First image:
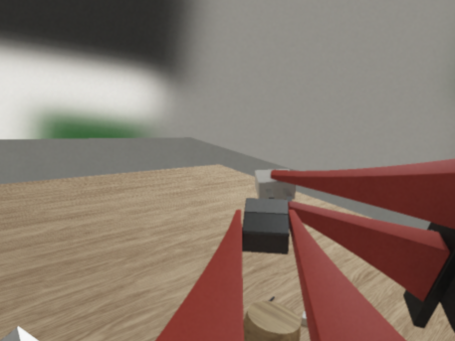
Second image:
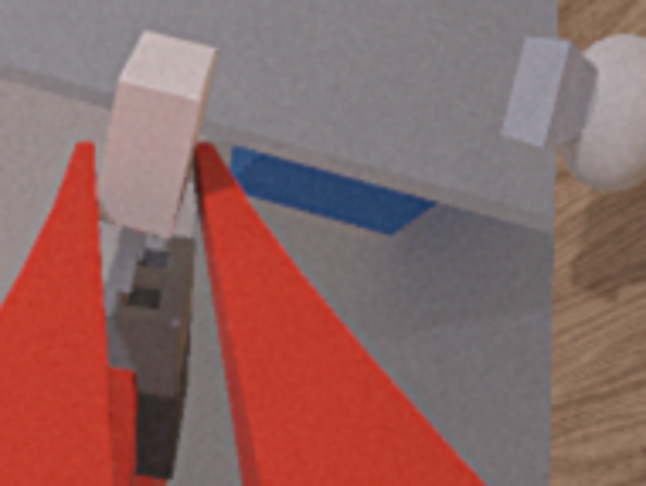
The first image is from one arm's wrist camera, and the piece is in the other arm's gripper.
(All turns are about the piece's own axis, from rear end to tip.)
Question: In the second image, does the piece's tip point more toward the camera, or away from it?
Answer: away
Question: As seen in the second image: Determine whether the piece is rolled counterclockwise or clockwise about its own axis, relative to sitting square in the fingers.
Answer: clockwise
